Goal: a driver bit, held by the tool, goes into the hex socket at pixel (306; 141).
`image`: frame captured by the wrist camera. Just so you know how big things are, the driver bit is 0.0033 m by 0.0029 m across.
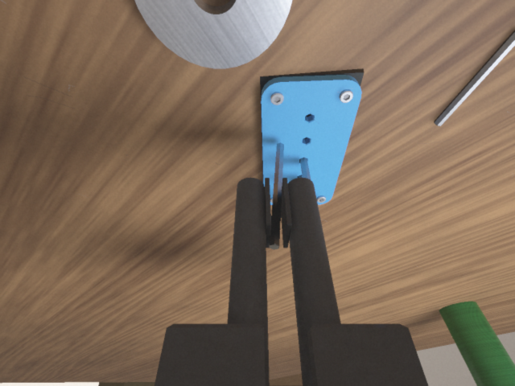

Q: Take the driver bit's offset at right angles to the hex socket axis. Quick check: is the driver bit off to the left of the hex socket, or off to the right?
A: It's off to the left.
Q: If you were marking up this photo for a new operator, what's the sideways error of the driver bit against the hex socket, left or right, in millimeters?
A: Left, 10.4 mm
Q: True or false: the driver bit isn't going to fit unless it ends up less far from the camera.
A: False
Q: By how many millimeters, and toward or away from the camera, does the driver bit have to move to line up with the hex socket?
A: 2.3 mm away from the camera.
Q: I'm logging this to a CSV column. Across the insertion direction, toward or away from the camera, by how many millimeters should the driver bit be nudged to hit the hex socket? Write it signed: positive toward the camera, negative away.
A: -2.3
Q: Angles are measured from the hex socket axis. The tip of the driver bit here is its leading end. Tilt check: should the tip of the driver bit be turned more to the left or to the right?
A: left
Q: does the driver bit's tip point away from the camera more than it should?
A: yes
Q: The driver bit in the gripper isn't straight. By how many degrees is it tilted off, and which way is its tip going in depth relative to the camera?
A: 1.9°, tip away from the camera
